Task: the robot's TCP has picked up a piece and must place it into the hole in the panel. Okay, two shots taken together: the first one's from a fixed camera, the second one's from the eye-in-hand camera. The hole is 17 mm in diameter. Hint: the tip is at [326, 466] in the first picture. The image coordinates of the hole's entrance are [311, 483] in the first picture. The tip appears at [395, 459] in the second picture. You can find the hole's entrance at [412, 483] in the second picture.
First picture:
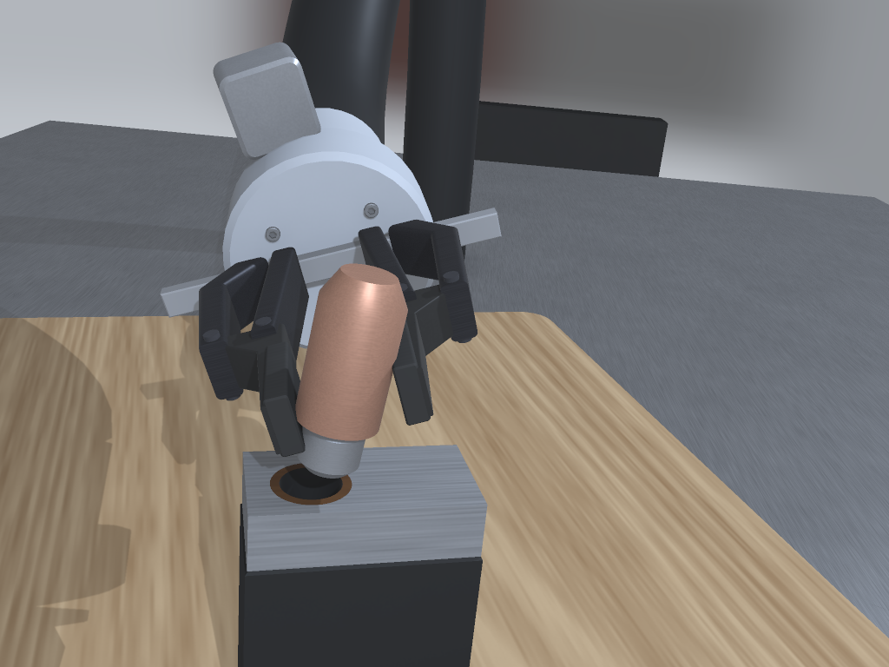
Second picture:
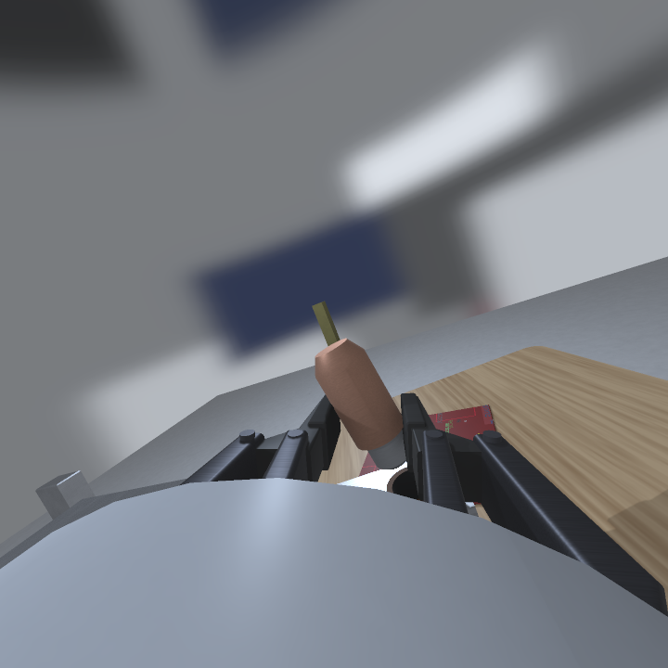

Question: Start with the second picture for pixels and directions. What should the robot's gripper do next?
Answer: Tilt the piece's upper end 8 degrees to the right, pivoting on its tip. Shift the piece 2.7 mm to the right and 6.1 mm nearer to the camera. Then push it straight in.
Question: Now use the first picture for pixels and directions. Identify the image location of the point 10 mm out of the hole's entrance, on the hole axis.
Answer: [312, 450]
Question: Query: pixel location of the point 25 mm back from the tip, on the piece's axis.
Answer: [345, 380]
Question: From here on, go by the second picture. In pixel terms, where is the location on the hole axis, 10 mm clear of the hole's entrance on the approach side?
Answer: [404, 462]
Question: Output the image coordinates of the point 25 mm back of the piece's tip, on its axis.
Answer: [366, 409]
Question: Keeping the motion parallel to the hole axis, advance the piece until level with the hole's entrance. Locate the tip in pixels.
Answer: [402, 476]
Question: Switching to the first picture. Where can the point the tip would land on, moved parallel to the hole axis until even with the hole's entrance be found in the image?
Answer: [325, 494]
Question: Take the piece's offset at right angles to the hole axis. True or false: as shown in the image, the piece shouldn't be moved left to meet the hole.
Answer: False
